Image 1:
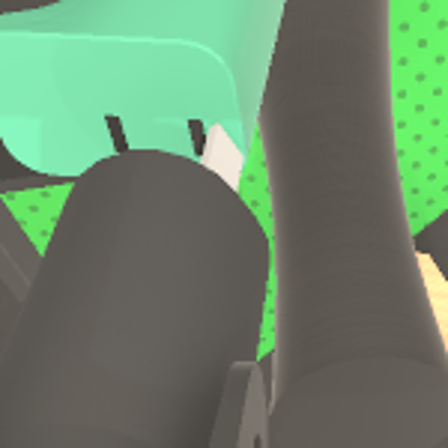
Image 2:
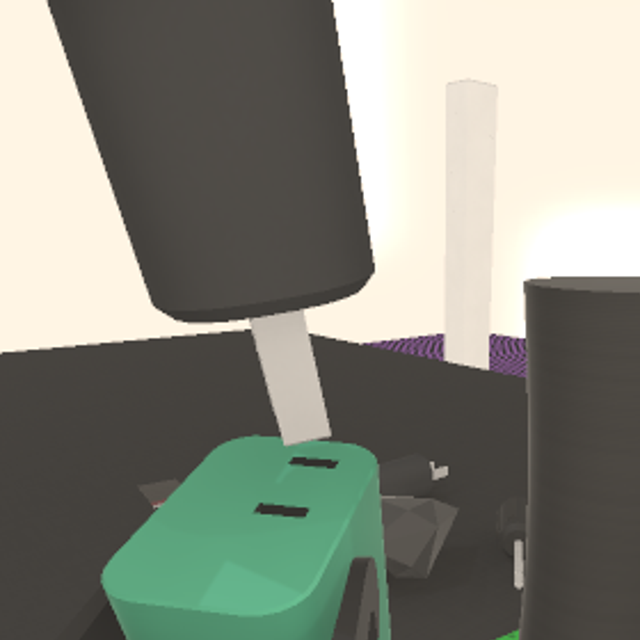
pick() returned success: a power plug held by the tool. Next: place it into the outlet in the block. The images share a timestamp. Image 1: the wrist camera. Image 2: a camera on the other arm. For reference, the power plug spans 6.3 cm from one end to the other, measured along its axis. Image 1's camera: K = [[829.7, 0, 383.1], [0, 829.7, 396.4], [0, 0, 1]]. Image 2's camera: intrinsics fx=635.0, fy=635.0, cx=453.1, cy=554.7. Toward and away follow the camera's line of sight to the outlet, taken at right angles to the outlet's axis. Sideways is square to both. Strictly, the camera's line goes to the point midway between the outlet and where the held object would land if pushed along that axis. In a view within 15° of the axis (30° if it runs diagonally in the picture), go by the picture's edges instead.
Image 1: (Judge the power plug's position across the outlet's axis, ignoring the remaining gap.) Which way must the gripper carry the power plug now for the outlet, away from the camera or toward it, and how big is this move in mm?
Away from the camera, 4 mm.
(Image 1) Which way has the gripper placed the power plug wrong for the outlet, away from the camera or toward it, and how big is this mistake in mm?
Toward the camera, 4 mm.
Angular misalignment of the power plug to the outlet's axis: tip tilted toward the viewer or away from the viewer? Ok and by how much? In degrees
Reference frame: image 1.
away, 8.0°
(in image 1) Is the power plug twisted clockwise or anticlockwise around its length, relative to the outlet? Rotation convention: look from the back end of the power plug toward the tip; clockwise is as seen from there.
anticlockwise
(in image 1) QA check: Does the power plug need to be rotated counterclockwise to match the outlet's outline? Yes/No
No
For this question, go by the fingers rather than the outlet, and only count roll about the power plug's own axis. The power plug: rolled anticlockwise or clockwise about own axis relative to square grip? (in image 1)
anticlockwise
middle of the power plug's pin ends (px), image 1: [192, 158]
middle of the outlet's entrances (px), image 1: [158, 137]
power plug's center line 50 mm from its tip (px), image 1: [123, 418]
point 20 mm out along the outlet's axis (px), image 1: [127, 230]
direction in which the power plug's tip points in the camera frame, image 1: [0.00, -0.76, 0.65]
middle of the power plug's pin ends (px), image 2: [301, 425]
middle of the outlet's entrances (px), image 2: [298, 485]
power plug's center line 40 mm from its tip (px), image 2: [214, 76]
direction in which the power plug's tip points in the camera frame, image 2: [0.10, 0.83, 0.55]
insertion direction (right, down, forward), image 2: [-0.01, 0.78, 0.62]
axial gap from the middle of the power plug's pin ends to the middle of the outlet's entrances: 6 mm
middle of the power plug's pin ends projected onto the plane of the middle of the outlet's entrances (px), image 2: [307, 460]
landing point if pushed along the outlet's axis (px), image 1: [199, 133]
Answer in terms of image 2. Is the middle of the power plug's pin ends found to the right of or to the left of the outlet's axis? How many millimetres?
right, 2 mm
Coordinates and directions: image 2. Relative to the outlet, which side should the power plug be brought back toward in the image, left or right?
Left
